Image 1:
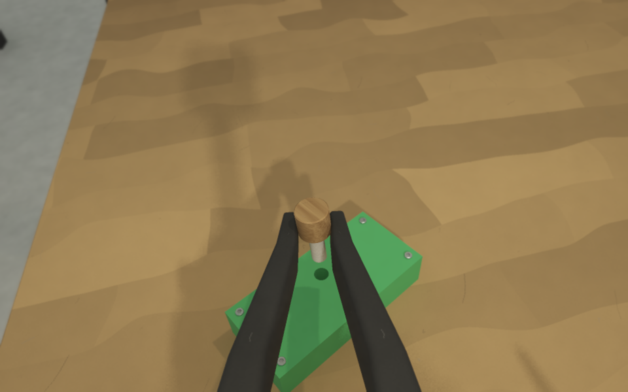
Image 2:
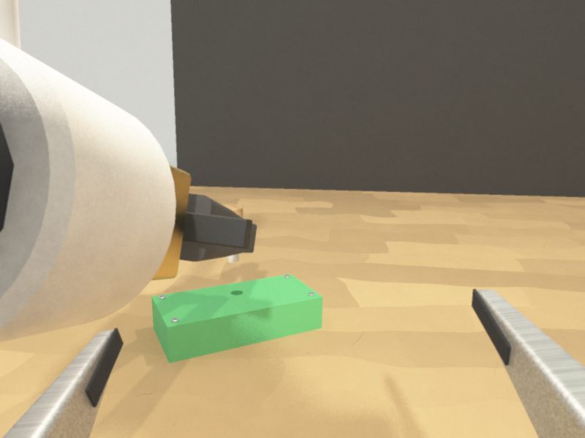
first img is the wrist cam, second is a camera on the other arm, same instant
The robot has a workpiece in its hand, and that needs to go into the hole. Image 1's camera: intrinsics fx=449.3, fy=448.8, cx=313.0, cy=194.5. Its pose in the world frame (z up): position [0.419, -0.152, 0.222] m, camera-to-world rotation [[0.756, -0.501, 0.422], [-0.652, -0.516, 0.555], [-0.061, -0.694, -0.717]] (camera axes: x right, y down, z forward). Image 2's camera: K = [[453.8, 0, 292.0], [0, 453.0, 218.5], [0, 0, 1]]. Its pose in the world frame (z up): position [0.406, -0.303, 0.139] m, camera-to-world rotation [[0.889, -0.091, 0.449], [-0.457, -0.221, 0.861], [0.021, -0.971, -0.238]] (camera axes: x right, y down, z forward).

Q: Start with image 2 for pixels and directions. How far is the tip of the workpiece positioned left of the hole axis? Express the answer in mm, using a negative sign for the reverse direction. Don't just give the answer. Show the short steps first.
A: Tip at (233, 260), hole at (236, 292)
Gap along the axis ≈ 23.9 mm
Pushed straight in, it lands at (233, 296)
Its miss has a component of 3.2 px left
Scale that way ≈ 1.58 px/mm
Offset = 3.2 / 1.58 = 2.0 mm
=> 2.0

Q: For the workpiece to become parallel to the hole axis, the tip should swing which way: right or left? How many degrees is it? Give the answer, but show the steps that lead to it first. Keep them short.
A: Tip at (233, 260)
30 mm back along its center line: (230, 213)
If it were straight, that would be at (232, 213)
The difference has a component of 2.5 px left
At about 1.67 px/mm, that's 2.5 / 1.67 = 1.5 mm
Its rear end leans asin(1.5 / 30) = 3° that way, so its tip points right
=> Left, 3°

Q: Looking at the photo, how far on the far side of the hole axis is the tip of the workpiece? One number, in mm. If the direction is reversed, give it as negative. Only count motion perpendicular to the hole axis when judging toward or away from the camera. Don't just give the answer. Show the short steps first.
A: Image 2: tip at (233, 260), hole at (236, 292)
Image 1: tip at (319, 256), hole at (321, 274)
Let g be the gap along the axis, d the offset away from image 2's camera, and s the offset to the right in image 2
s ≈ -2.0 mm
In image 2 it looks 19.8 mm out along the axis: 0.92 g + 0.39 d = 19.8
In image 1 it looks 8.5 mm out along the axis: 0.56 g + 0.79 d + 0.25 s = 8.5
Solving: g = 23.9 mm, d = -5.5 mm
=> -5.5
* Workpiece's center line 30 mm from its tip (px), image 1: (312, 215)
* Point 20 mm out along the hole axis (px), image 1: (319, 251)
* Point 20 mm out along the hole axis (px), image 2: (236, 263)
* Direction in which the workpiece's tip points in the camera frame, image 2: [0.03, 0.97, 0.23]
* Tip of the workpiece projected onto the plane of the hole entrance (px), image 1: (321, 283)
